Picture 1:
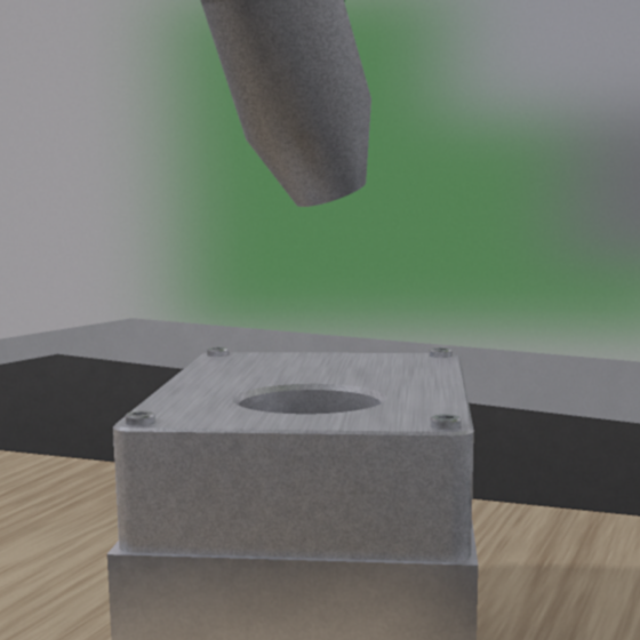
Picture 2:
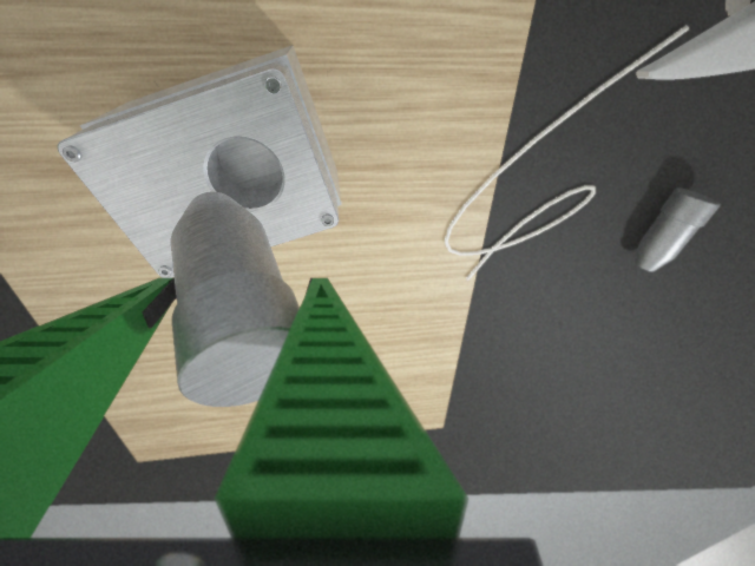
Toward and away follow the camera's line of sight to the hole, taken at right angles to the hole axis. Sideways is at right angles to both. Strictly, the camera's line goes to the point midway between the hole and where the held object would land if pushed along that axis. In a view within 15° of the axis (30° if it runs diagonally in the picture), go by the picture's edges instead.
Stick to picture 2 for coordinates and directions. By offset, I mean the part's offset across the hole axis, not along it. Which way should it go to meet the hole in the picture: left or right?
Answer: Right
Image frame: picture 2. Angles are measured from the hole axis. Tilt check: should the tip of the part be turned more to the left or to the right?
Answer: right
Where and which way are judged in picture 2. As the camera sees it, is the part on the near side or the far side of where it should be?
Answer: the near side
